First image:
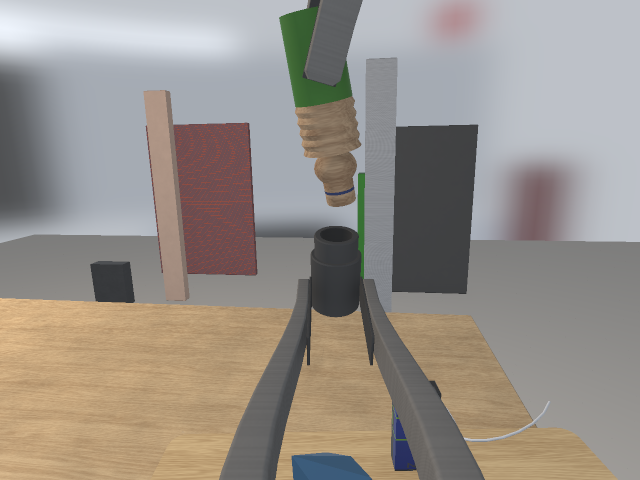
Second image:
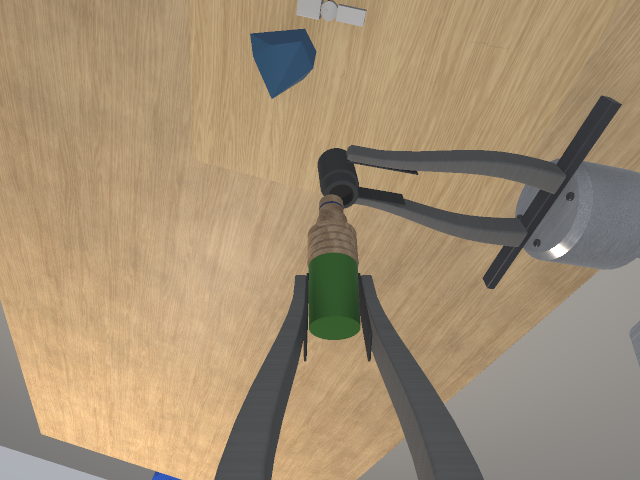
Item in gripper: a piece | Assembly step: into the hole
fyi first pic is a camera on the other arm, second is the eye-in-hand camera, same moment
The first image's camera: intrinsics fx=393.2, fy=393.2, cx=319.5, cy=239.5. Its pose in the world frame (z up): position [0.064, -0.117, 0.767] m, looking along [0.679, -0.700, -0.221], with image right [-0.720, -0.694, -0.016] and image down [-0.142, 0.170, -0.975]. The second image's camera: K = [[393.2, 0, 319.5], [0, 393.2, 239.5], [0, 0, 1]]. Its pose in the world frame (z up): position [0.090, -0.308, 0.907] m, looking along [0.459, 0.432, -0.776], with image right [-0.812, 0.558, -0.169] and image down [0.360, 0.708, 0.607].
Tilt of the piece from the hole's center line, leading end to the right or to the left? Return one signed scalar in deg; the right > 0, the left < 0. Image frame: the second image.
5
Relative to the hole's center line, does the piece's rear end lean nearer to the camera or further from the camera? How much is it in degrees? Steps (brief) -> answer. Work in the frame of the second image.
Leading end at [331, 202]
50 mm back along its center line: [333, 290]
If it were straight, that would be at [342, 275]
The difference has a component of 14.5 px further from the camera
At about 1.75 px/mm, that's 14.5 / 1.75 = 8.3 mm
Its rear end leans asin(8.3 / 50) = 10° that way, so its leading end points nearer to the camera
Answer: Further, 10°
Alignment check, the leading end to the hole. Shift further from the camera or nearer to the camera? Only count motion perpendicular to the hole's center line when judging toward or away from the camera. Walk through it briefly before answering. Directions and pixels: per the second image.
The second image: leading end at [331, 202], hole at [341, 195]
The first image: leading end at [341, 201], hole at [336, 234]
Let g be the gap along the axis, d the offset away from the second image's camera, and s the offset to the right in the second image
s ≈ -5.8 mm
In the second image it looks 2.4 mm out along the axis: 0.56 g + 0.83 d + 0.02 s = 2.4
In the first image it looks 13.2 mm out along the axis: 0.9 g - 0.18 d - 0.39 s = 13.2
Solving: g = 11.2 mm, d = -4.6 mm
Answer: Further
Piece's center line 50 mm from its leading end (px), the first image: [317, 67]
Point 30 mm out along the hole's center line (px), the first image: [338, 159]
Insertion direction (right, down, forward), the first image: [0.00, 0.90, 0.44]
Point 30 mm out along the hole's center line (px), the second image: [348, 232]
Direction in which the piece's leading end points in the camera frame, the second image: [0.00, -0.77, 0.64]
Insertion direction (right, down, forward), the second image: [-0.07, -0.64, 0.77]
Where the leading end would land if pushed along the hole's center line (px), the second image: [329, 190]
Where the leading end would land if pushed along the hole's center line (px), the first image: [340, 227]
